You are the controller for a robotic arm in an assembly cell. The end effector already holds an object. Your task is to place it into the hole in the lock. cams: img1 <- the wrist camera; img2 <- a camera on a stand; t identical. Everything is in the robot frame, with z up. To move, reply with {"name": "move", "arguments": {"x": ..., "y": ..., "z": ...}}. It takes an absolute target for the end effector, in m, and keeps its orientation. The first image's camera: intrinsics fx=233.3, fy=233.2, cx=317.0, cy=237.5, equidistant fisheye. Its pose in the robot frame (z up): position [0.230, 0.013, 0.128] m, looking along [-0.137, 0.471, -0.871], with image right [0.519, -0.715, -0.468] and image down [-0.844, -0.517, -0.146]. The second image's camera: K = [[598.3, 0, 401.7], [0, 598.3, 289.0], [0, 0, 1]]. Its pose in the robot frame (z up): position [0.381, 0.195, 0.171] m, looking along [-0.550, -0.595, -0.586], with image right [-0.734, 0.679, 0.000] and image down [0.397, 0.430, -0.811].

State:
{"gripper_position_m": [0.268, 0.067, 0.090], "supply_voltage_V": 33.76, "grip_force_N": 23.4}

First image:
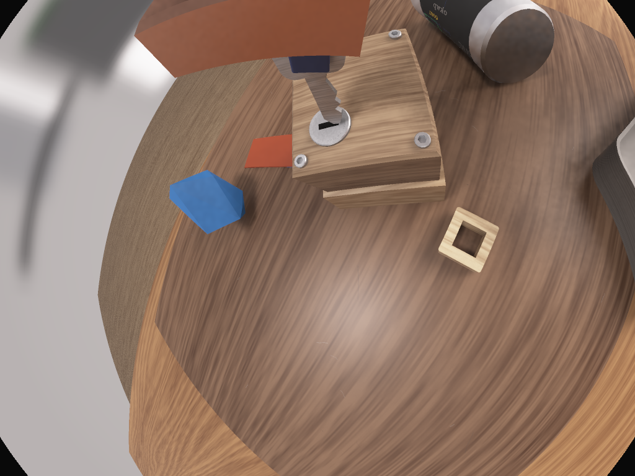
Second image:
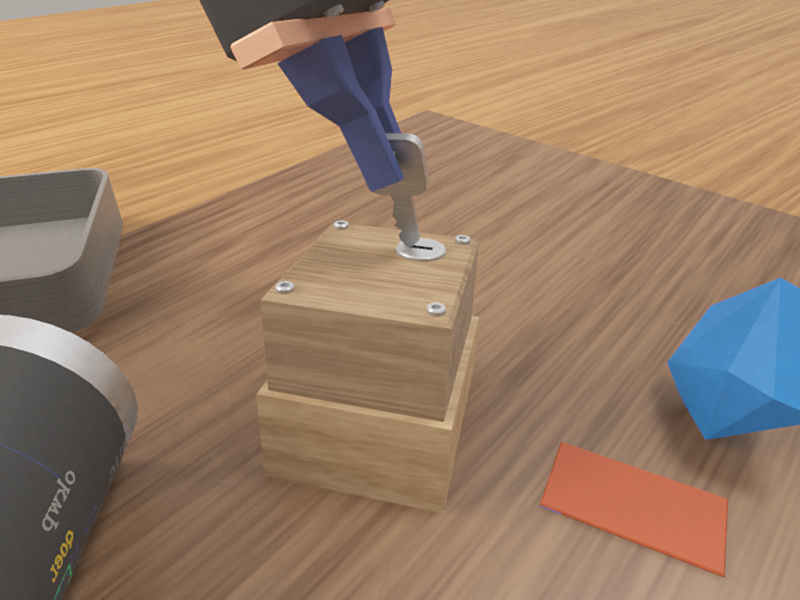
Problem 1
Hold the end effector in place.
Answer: {"name": "move", "arguments": {"x": 0.268, "y": 0.067, "z": 0.090}}
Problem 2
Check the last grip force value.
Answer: 23.4 N
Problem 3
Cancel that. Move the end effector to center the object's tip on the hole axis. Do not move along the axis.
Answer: {"name": "move", "arguments": {"x": 0.266, "y": 0.070, "z": 0.090}}
